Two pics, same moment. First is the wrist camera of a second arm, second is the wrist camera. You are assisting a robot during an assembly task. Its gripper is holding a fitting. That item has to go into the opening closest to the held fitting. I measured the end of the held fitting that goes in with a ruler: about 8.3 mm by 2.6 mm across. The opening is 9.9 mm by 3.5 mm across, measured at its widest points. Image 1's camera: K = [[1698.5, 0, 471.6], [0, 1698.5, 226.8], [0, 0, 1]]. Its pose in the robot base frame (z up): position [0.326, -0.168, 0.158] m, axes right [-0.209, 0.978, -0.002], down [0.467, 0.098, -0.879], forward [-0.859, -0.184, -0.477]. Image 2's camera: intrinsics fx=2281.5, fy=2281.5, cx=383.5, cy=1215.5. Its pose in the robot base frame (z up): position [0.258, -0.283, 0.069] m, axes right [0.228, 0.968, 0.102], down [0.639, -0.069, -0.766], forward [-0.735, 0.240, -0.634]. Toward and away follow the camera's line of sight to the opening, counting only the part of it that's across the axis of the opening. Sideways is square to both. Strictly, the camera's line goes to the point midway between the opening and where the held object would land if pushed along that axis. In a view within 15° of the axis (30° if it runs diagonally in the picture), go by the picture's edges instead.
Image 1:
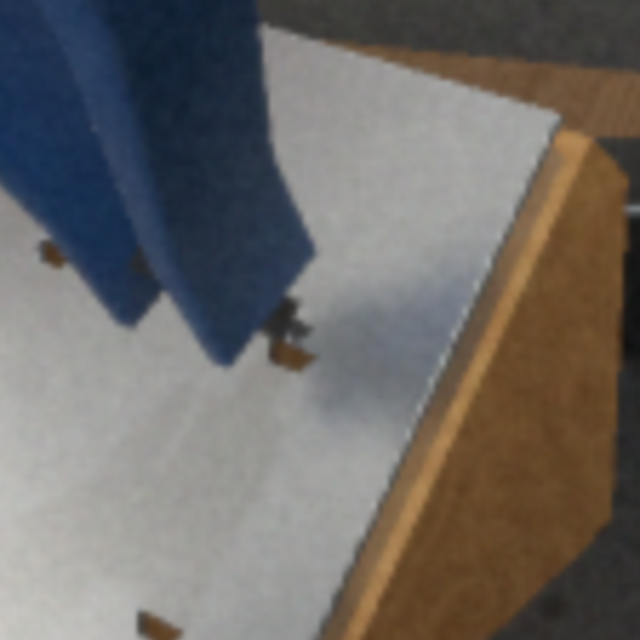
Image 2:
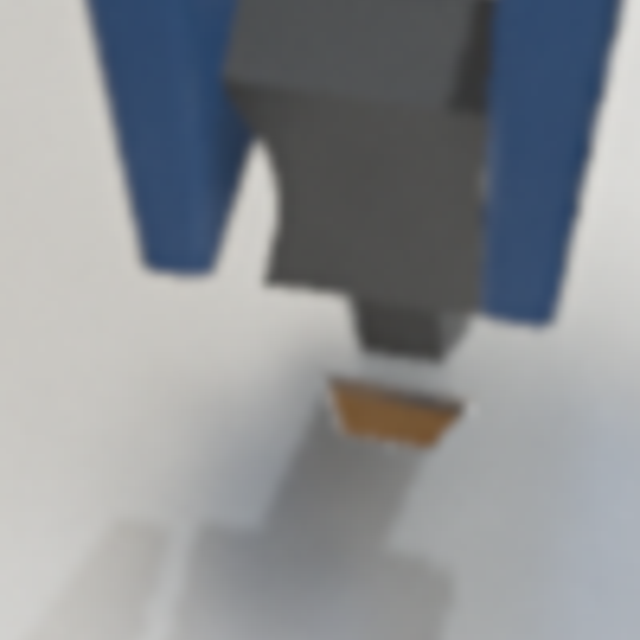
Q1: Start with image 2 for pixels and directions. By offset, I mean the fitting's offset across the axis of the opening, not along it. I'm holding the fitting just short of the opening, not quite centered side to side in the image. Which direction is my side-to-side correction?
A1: Leftward.
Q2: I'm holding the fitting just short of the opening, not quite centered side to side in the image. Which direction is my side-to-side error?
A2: Rightward.
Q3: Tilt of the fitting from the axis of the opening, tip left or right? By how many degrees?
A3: 0.0 deg
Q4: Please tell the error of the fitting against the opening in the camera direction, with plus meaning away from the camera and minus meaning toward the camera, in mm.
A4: +3.6 mm
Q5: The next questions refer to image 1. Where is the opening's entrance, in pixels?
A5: (287,356)
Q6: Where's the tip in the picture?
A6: (291,329)
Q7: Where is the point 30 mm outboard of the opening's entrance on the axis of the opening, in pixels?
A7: (178,295)
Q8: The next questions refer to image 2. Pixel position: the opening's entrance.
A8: (392,414)
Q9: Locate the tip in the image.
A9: (405,341)
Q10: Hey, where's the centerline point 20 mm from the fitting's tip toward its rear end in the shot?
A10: (386,166)
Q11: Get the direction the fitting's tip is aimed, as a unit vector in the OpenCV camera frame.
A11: [0.06, 0.11, 0.99]
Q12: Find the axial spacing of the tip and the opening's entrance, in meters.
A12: 0.0025
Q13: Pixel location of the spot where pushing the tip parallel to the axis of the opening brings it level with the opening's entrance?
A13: (407,360)
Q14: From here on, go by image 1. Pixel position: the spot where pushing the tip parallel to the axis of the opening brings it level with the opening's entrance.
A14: (299,334)
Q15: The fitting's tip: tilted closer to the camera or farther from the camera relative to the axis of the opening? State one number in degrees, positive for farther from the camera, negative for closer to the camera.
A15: 0.0
